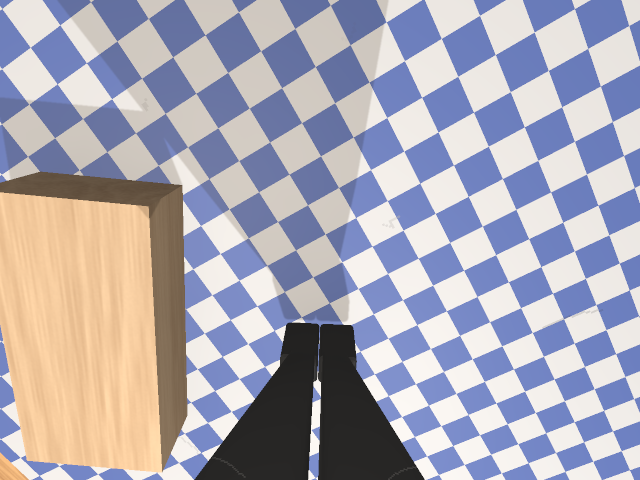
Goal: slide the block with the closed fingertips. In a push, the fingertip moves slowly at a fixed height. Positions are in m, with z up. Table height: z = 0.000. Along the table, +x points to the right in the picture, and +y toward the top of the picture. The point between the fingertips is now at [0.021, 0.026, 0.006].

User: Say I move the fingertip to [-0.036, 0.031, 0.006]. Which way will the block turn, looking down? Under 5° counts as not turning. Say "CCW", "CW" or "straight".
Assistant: straight

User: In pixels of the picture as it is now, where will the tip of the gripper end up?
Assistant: [117, 318]

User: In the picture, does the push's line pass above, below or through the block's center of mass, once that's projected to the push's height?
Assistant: Through it
